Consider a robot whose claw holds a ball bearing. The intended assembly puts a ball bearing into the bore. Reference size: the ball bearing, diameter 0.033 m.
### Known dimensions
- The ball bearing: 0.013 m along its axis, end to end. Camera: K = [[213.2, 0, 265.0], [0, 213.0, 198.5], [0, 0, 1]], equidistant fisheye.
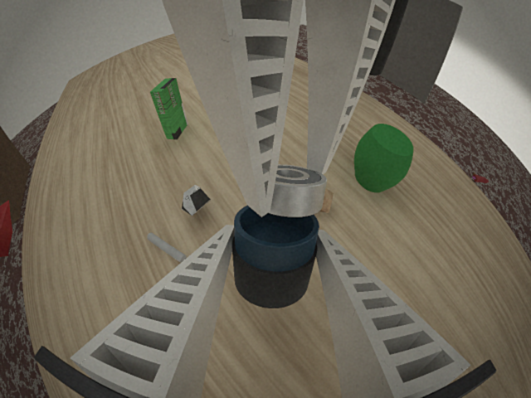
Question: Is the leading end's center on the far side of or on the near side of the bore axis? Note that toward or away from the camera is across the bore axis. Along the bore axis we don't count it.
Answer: far side
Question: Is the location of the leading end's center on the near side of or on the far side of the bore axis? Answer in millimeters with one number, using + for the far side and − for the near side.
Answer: 4.3
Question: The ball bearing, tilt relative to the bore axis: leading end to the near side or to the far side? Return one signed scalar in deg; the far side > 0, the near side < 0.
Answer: -4.6
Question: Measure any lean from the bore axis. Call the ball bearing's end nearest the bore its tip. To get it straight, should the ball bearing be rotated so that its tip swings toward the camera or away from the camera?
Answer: Away from the camera
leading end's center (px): (286, 199)
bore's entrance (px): (277, 219)
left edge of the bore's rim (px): (240, 215)
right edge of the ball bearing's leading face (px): (322, 203)
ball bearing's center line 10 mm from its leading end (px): (288, 179)
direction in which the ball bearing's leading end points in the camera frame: [-0.07, 0.92, 0.39]
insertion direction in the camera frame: [-0.04, 0.89, 0.46]
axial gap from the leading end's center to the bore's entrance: 8.2 mm
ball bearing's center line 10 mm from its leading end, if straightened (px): (288, 179)
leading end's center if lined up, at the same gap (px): (278, 203)
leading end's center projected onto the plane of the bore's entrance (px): (284, 215)
